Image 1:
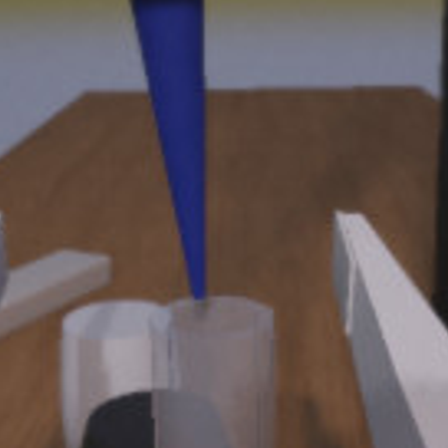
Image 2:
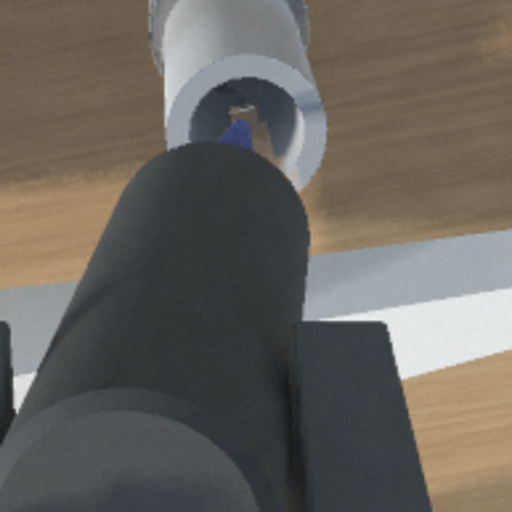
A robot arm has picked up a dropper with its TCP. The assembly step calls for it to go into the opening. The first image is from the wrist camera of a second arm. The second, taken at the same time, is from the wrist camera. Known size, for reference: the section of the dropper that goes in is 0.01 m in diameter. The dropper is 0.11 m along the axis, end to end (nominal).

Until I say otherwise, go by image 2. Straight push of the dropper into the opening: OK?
No. Tilt the dropper's tail end 5 deg right and 4 deg away from the camera, pivoting on its tip. Move the dropper 0.0017 m away from the camera. Then guide it straight in.
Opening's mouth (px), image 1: (212, 317)
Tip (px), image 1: (199, 296)
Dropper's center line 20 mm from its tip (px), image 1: (185, 164)
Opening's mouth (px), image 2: (246, 133)
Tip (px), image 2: (240, 128)
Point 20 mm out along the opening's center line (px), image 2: (255, 185)
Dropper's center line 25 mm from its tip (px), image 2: (225, 182)
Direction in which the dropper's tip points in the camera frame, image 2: [0.10, -0.32, 0.94]
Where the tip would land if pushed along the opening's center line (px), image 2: (239, 120)
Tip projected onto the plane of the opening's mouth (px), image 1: (200, 318)
